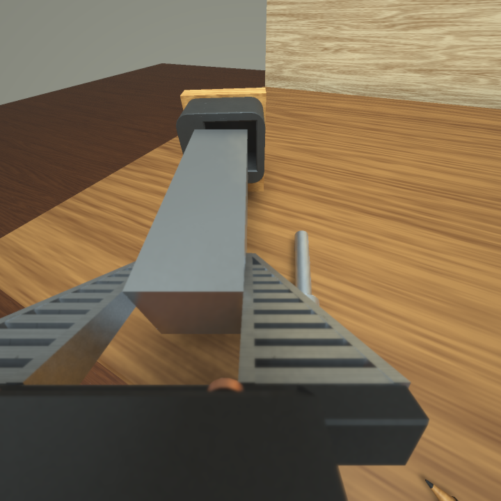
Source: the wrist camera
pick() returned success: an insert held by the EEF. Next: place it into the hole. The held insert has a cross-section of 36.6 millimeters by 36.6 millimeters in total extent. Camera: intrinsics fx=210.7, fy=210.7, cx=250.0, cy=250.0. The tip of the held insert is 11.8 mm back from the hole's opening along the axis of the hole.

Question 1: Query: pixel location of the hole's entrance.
(232, 148)
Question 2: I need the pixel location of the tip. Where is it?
(223, 155)
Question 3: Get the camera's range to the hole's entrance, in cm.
18.6 cm
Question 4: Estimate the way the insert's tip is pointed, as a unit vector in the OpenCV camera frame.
[0.00, -0.76, 0.65]
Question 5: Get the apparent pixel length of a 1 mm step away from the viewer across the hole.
1.3
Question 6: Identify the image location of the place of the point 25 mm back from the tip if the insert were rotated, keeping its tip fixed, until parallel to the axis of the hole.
(220, 172)
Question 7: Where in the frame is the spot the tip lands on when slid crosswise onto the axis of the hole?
(231, 155)
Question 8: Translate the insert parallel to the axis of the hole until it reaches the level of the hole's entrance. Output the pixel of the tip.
(224, 148)
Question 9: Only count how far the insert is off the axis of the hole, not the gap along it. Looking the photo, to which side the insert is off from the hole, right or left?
Left
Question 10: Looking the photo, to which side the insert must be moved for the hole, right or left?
Right
